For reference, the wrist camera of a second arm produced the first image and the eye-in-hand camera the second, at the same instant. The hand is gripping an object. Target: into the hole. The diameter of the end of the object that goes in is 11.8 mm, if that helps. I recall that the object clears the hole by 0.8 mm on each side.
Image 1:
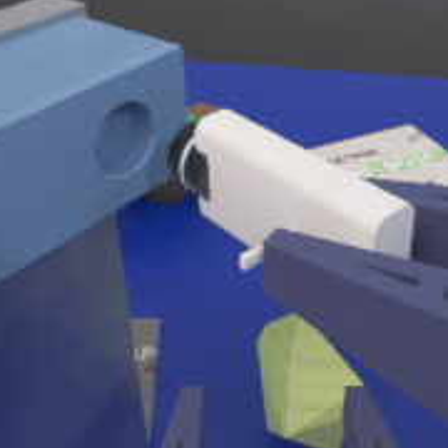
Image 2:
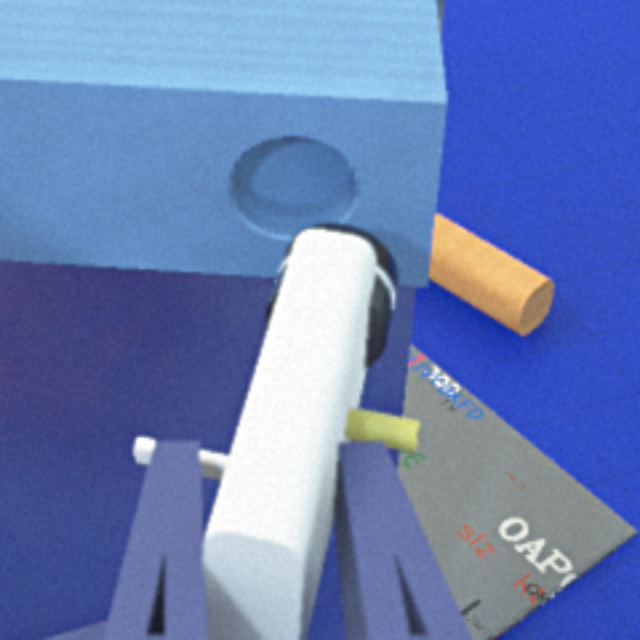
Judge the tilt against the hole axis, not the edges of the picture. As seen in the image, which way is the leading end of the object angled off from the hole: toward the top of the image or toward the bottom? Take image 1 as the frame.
top
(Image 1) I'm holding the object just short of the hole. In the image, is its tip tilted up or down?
Up
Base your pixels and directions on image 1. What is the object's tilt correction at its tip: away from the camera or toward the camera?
The tip needs 7° toward the camera.
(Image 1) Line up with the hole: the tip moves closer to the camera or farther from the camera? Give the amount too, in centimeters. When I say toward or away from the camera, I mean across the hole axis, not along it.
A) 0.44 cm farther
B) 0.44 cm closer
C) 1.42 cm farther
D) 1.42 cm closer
B
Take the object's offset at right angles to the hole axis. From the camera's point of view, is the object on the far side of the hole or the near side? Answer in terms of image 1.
The far side
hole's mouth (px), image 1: (126, 140)
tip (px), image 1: (194, 150)
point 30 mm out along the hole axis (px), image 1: (263, 198)
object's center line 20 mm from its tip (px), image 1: (275, 199)
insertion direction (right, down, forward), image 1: [-0.76, -0.29, 0.58]
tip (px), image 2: (341, 267)
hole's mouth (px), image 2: (293, 189)
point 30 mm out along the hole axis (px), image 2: (286, 398)
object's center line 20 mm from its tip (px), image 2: (303, 412)
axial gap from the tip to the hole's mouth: 1.11 cm
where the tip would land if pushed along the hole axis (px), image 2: (341, 197)
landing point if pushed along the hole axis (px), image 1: (148, 131)
